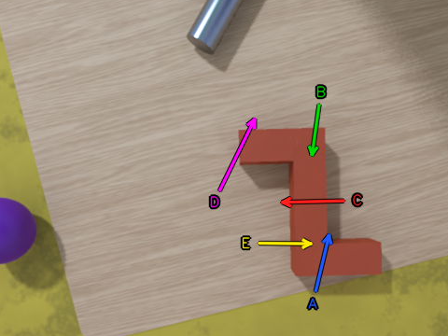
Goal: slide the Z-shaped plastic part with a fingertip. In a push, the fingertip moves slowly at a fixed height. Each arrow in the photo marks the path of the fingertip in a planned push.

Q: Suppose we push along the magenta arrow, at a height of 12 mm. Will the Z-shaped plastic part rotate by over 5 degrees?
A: Yes.

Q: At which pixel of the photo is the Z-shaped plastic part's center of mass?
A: (307, 201)

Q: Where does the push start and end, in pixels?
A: From (219, 190) to (254, 119)
